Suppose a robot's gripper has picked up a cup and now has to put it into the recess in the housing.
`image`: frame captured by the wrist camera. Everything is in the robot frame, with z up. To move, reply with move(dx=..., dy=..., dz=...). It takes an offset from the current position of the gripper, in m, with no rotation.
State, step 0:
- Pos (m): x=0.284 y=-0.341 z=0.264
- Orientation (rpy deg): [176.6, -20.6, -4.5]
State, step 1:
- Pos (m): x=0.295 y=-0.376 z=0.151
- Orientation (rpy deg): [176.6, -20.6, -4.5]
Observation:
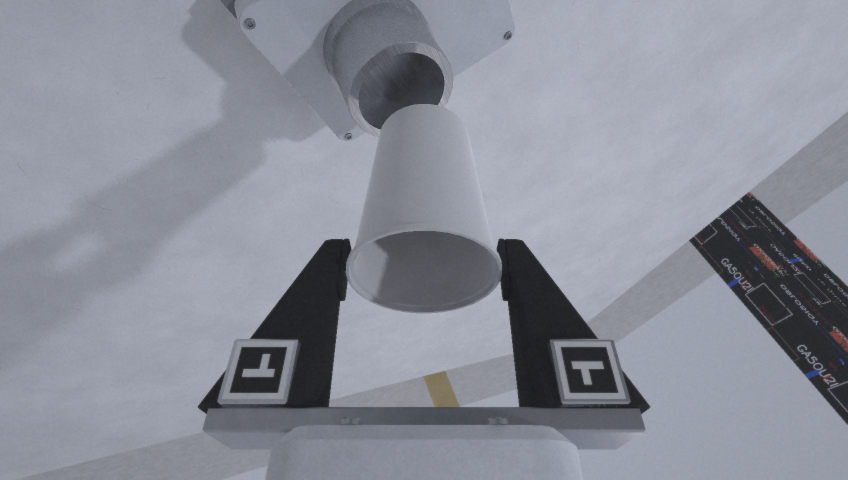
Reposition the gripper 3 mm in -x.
move(dx=-0.003, dy=0.000, dz=0.000)
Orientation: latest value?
[176.6, -20.6, -4.5]
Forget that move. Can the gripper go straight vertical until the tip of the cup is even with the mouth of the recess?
move(dx=0.000, dy=0.000, dz=-0.027)
